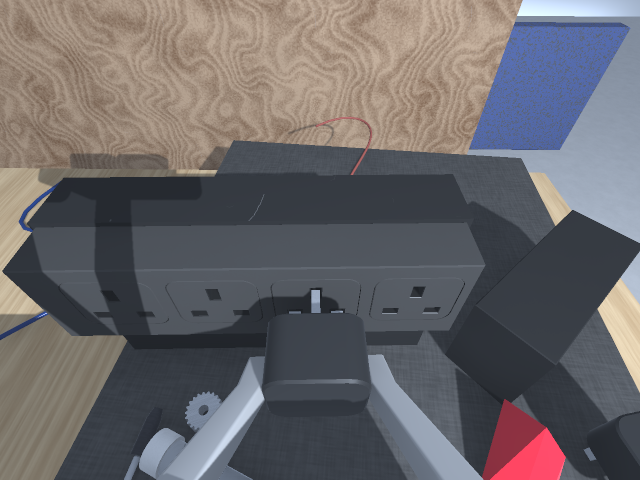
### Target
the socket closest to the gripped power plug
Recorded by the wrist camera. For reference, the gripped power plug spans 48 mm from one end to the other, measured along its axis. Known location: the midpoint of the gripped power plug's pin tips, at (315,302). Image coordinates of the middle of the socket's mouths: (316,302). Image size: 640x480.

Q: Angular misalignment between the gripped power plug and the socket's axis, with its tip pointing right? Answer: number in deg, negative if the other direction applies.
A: 0

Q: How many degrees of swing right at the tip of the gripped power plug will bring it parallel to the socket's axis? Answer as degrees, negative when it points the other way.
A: 0
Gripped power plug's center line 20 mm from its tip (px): (316,338)
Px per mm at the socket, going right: 2.0
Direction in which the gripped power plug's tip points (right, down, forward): [-0.02, -0.73, 0.69]
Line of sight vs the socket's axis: 57°
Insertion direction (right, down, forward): [-0.02, -0.73, 0.68]

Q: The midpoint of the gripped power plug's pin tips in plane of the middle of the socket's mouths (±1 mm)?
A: Yes
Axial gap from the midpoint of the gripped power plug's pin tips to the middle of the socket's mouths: 0.2 mm
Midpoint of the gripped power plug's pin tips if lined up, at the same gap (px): (316,302)
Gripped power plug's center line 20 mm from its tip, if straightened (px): (316,338)
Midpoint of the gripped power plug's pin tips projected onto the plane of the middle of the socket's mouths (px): (315,302)
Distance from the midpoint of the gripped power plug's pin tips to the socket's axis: 0.1 mm
